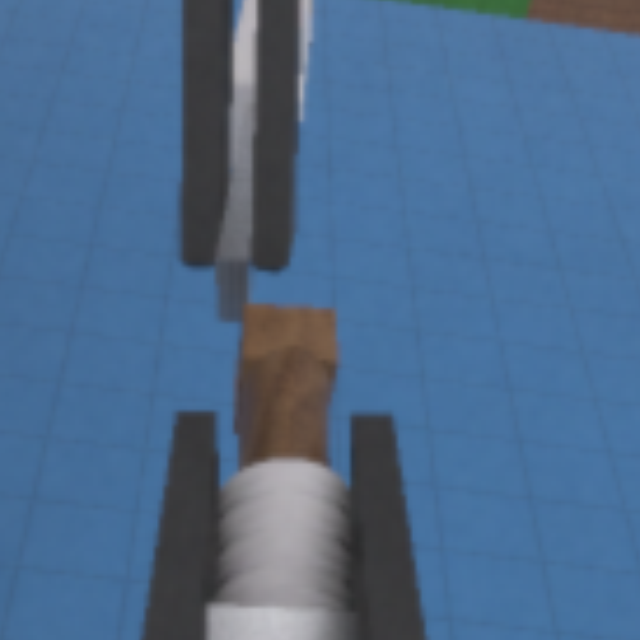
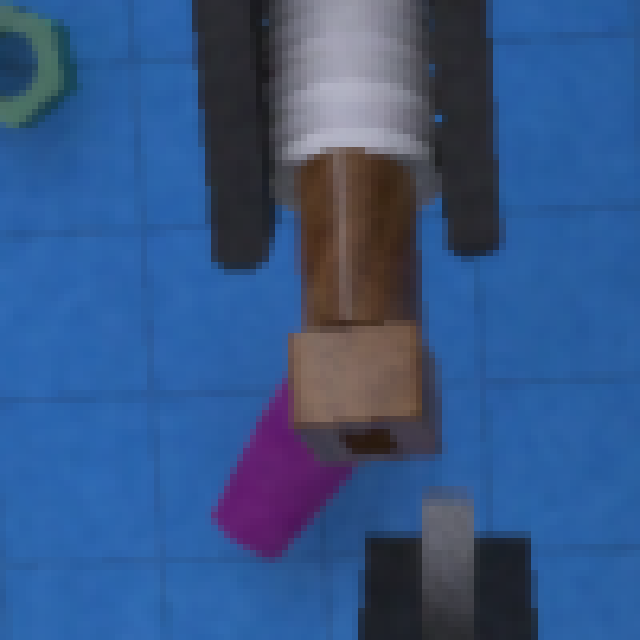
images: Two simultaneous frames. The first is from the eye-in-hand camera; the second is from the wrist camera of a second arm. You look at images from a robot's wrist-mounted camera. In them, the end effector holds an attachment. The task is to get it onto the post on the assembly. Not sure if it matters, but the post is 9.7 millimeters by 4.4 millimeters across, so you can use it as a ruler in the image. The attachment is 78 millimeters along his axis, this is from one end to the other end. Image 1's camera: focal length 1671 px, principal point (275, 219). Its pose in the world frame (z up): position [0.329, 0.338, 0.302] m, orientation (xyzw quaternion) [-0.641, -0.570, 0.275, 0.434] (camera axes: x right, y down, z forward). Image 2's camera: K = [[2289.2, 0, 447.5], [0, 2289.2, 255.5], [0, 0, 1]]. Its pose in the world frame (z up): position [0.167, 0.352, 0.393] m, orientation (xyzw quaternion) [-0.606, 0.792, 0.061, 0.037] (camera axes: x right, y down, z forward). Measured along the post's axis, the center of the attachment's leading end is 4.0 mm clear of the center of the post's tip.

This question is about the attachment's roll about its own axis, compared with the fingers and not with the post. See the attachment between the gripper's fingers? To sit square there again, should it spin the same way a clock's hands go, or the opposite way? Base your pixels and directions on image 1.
It should spin the opposite way to a clock's hands, by 5°.
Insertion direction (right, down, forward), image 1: [0.07, -0.48, 0.88]
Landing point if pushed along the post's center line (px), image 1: (286, 329)
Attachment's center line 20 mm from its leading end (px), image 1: (284, 472)
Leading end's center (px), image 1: (284, 345)
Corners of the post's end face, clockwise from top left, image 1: (215, 258), (248, 260), (248, 322), (216, 320)
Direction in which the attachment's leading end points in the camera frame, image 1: [0.00, -0.74, 0.67]
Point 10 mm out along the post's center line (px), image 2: (448, 384)
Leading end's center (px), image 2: (370, 442)
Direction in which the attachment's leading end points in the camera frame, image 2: [0.06, 0.95, -0.30]
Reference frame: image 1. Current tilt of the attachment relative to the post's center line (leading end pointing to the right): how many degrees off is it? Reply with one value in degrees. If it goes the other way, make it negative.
-6
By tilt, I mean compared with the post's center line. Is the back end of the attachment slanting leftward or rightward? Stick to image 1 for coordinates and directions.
It slants rightward.
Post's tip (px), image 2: (448, 493)
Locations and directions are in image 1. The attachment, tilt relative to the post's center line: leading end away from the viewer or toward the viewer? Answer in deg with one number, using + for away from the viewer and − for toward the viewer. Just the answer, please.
-19
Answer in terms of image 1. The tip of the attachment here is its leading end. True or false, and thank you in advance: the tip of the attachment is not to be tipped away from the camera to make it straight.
False
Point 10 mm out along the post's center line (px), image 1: (225, 330)
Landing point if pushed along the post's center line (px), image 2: (370, 485)
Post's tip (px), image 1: (232, 290)
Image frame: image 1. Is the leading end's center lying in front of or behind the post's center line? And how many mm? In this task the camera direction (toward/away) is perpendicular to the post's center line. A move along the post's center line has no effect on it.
Behind, 5 mm
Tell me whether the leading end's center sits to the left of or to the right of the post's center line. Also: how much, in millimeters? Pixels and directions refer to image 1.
Right, 8 mm
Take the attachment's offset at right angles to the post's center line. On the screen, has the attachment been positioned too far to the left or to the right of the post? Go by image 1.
It has been positioned too far to the right.
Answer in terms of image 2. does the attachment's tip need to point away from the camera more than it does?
yes
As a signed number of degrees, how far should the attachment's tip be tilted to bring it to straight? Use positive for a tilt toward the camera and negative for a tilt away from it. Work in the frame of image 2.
-20°
